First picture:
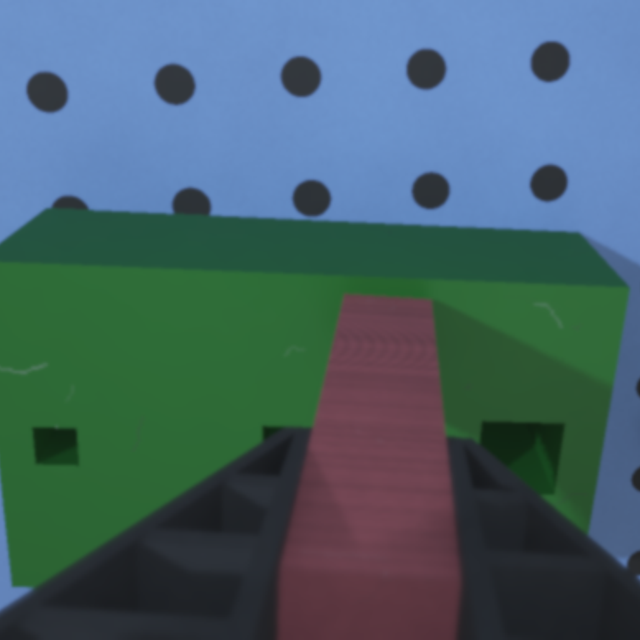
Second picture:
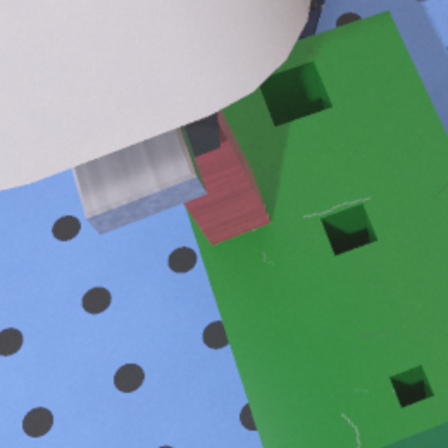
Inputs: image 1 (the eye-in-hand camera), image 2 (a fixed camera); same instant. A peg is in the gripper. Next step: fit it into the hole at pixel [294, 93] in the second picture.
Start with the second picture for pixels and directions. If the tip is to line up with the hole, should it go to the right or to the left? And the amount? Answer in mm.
right, 21 mm

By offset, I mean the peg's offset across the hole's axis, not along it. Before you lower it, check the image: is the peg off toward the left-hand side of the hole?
Yes

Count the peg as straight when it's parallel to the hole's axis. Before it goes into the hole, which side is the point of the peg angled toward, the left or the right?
It's angled toward the right.

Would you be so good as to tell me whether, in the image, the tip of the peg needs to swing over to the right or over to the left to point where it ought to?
It needs to swing 3° over to the left.

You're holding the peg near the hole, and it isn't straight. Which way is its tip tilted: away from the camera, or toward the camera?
away

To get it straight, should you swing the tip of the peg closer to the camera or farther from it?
closer

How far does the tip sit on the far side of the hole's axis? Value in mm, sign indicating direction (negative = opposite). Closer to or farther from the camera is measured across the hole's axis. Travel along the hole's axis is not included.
-25

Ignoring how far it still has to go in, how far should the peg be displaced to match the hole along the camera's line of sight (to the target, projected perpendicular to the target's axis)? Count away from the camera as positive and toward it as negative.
+25 mm

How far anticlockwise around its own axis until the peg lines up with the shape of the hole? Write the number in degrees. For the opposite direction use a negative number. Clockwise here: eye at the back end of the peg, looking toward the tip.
0
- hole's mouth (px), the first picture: (518, 458)
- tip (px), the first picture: (385, 337)
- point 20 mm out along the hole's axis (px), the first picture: (546, 536)
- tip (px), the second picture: (232, 207)
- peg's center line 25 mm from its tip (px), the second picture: (203, 158)
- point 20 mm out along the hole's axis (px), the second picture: (281, 41)
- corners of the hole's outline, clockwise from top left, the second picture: (256, 80), (313, 60), (333, 107), (274, 127)
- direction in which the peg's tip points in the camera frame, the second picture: [0.09, 0.38, 0.92]
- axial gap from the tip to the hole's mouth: 1 mm
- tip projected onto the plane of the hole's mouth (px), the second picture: (233, 210)
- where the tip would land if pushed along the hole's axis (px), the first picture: (385, 334)
